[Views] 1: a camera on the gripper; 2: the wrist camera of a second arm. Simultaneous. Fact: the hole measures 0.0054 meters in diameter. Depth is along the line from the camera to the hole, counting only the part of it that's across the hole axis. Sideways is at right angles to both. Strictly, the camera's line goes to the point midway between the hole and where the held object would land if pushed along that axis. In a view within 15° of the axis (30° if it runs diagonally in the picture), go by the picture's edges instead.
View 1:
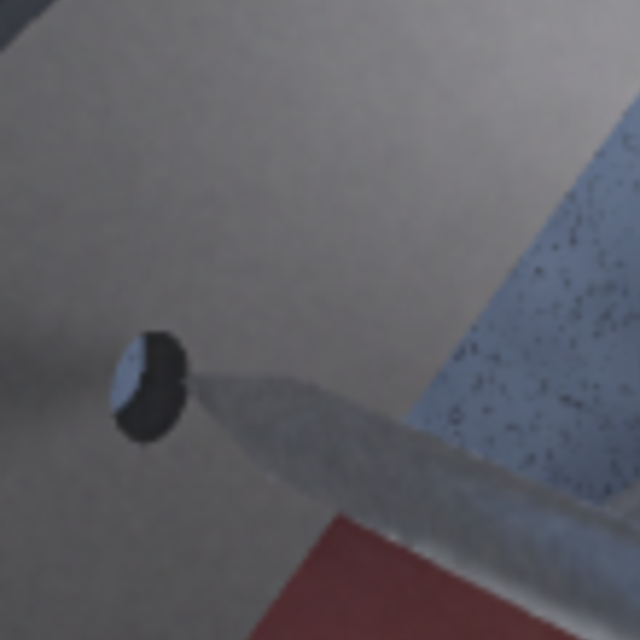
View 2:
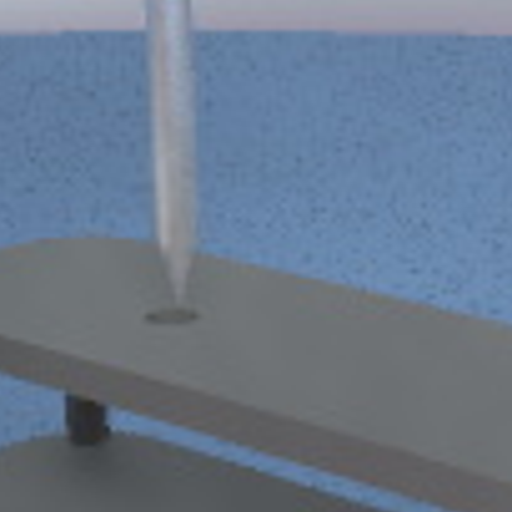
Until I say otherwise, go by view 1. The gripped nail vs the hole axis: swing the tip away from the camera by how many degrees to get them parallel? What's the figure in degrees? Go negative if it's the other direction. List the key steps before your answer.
Tip at (188, 381)
20 mm back along its center line: (504, 530)
If it were straight, that would be at (504, 530)
The difference has a component of 0.0 px closer to the camera
At about 15.56 px/mm, that's 0.0 / 15.56 = 0.0 mm
Its back end leans asin(0.0 / 20) = 0° that way
So: 0
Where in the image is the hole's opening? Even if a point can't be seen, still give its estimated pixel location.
(151, 386)
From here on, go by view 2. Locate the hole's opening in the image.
(171, 317)
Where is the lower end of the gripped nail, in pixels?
(179, 302)
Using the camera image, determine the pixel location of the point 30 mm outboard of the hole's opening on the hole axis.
(159, 15)
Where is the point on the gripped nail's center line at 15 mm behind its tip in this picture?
(173, 152)
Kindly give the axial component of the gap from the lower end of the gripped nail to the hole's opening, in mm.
1.7
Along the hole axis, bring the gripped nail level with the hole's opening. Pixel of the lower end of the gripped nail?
(179, 319)
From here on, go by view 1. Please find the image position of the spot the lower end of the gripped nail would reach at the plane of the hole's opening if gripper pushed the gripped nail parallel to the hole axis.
(166, 370)
